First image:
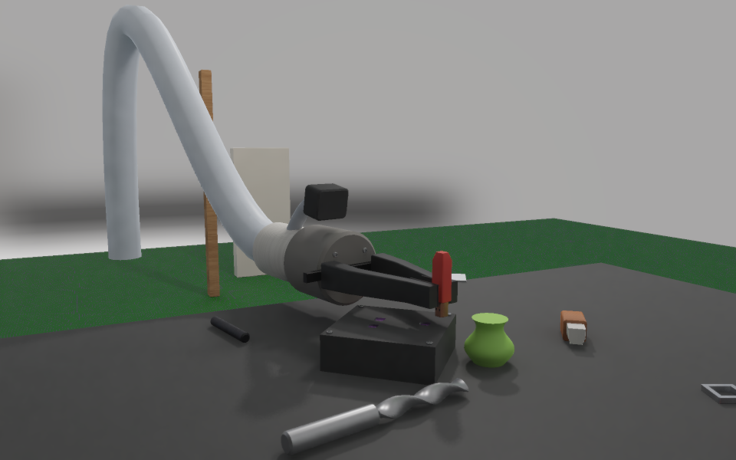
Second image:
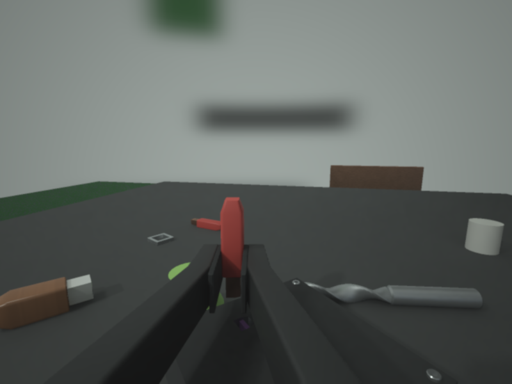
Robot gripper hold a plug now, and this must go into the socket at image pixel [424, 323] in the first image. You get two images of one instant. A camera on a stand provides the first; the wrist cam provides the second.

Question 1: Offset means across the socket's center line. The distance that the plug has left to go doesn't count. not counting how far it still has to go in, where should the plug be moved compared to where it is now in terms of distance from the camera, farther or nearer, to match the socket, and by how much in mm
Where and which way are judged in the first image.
farther, 3.9 mm
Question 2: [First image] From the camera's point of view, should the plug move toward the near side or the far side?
Toward the far side.
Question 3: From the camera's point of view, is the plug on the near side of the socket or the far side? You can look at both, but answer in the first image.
The near side.
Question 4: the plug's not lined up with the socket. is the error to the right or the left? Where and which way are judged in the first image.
to the right
